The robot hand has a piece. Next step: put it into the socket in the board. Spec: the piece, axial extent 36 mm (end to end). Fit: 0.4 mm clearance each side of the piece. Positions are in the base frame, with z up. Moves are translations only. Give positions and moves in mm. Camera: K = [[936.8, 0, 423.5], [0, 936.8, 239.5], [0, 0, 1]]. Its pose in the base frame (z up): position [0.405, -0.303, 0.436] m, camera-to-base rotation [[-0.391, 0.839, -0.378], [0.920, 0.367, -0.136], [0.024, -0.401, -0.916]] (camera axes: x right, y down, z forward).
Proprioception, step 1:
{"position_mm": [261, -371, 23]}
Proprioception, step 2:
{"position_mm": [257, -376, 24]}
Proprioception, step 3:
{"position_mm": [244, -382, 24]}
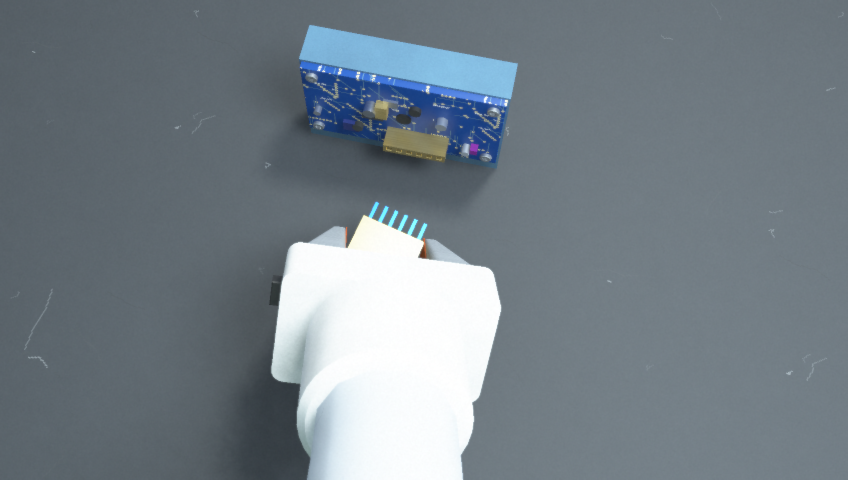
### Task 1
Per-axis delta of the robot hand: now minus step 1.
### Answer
[-17, -11, 1]
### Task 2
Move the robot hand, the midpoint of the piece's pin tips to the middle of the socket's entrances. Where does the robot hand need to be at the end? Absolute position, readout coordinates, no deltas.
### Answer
[211, -390, 24]
